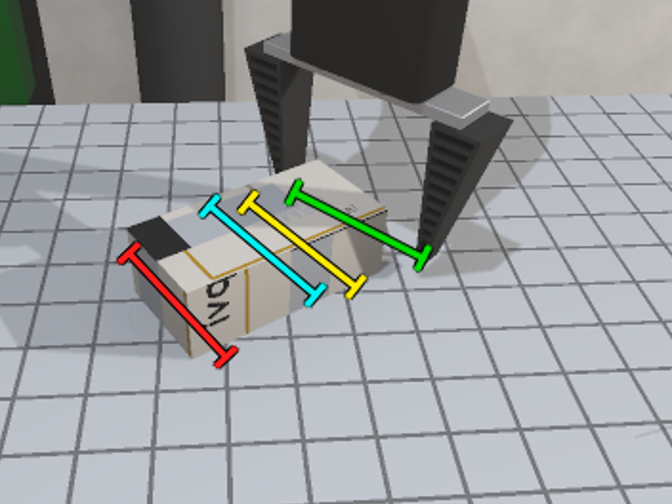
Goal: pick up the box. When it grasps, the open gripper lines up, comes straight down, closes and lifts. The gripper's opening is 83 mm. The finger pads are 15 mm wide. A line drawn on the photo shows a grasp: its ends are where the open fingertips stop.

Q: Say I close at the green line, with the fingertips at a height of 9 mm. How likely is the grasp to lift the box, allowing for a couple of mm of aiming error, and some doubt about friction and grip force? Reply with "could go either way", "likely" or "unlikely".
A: unlikely
